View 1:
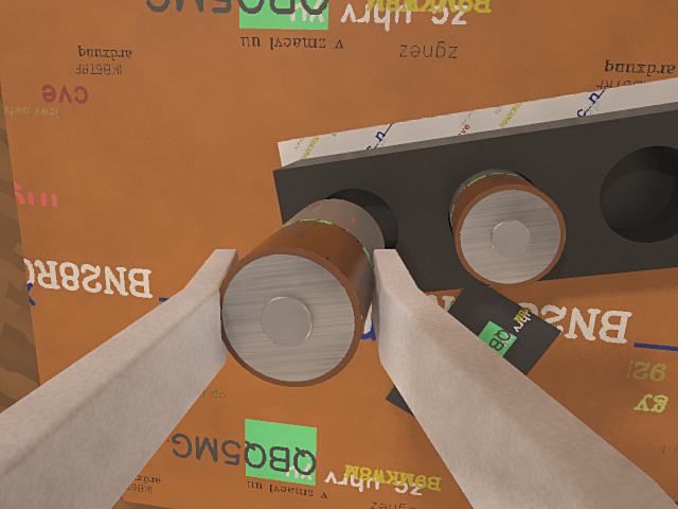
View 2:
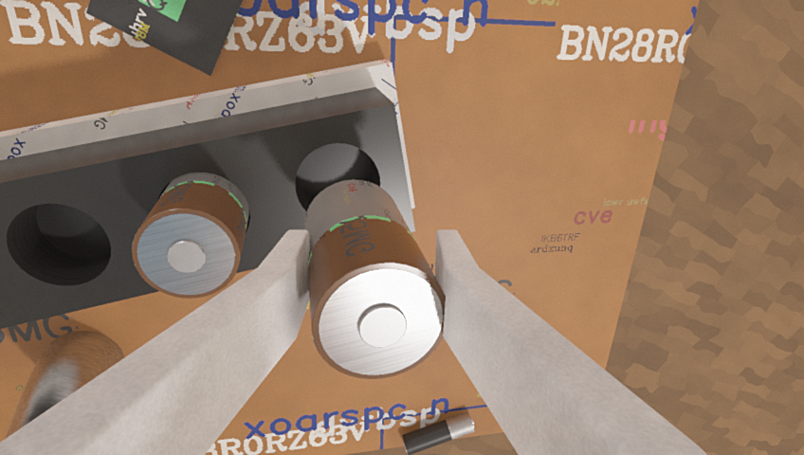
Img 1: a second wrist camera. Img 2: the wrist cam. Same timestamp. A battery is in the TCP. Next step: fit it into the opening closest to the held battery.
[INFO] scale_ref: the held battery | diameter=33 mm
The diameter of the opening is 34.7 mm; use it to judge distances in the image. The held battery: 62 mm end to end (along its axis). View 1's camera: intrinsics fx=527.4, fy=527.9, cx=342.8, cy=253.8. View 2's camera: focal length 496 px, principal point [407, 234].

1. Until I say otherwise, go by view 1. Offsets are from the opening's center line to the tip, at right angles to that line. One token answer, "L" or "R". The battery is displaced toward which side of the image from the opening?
L

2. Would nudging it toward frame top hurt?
Yes

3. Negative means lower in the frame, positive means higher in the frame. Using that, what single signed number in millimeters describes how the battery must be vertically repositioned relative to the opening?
-3 mm

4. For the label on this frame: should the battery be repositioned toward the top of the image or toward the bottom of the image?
Bottom
